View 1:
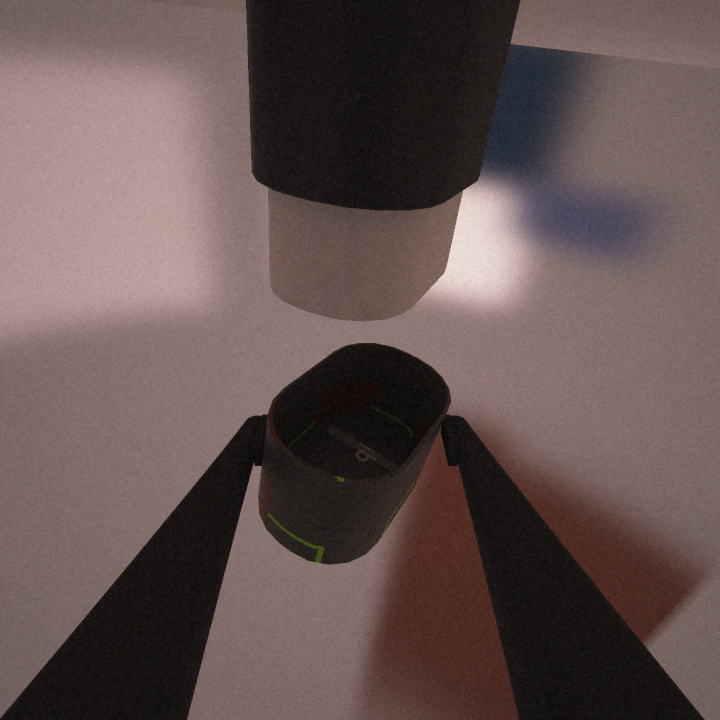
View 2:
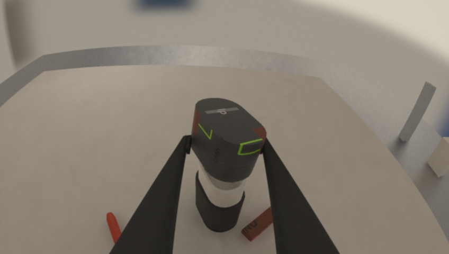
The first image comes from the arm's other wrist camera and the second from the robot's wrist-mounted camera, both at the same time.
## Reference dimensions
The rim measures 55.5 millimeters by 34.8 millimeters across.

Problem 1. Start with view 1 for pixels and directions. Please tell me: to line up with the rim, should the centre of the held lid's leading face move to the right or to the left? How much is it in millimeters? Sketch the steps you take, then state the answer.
Leading end at (367, 399), rim at (365, 270)
Gap along the axis ≈ 32.0 mm
Pushed straight on, it lands at (382, 292)
Its miss has a component of 19.4 px to the right
Scale that way ≈ 4.08 px/mm
Offset = 19.4 / 4.08 = 4.8 mm
=> left, 4.8 mm
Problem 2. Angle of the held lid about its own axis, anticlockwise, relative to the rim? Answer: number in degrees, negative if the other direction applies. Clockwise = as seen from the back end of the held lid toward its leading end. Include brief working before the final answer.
Across its leading end, its midline runs from (310, 367) to (430, 435)
Matched to the rim, that would run from (307, 370) to (432, 431)
So it's rolled about 5° anticlockwise
=> +5
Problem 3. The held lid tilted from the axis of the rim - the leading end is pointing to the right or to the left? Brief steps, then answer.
Leading end at (367, 399)
30 mm back along its center line: (347, 470)
If it were straight, that would be at (357, 475)
The difference has a component of 10.5 px to the left
At about 3.22 px/mm, that's 10.5 / 3.22 = 3.3 mm
Its back end leans asin(3.3 / 30) = 6° that way, so its leading end points to the right
=> right
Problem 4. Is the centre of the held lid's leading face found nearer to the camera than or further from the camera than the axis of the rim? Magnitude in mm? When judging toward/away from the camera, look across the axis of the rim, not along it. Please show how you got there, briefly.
View 1: leading end at (367, 399), rim at (365, 270)
View 2: leading end at (220, 154), rim at (221, 169)
Let g be the gap along the axis, d the offset away from view 1's camera, and s the offset to the right in view 1
s ≈ 4.8 mm
In view 1 it looks 34.2 mm out along the axis: 0.93 g - 0.38 d + 0.01 s = 34.2
In view 2 it looks 12.1 mm out along the axis: 0.67 g + 0.73 d - 0.12 s = 12.1
Solving: g = 31.9 mm, d = -11.9 mm
=> nearer, 11.9 mm
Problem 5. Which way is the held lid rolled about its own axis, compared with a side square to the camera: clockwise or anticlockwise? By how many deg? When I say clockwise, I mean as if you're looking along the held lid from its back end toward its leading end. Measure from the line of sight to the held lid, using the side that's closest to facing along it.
anticlockwise, 20°
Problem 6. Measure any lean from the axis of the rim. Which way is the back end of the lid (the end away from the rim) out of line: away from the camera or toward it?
Away from the camera
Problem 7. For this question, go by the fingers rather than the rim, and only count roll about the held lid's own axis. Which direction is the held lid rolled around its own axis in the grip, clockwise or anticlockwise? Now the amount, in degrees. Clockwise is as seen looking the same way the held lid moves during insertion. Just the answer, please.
anticlockwise, 31°
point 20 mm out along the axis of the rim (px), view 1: (357, 337)
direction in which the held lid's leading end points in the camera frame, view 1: [0.20, -0.79, -0.58]
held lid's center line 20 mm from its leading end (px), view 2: (225, 133)
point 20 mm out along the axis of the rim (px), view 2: (223, 154)
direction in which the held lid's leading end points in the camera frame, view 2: [-0.20, 0.81, 0.54]
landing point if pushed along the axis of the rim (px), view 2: (217, 179)
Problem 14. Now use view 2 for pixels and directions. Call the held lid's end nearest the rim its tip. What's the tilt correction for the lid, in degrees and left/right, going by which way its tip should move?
6° right
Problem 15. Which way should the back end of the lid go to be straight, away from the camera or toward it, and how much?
Toward the camera, 3 degrees.
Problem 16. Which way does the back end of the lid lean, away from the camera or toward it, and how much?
Away from the camera, 3 degrees.
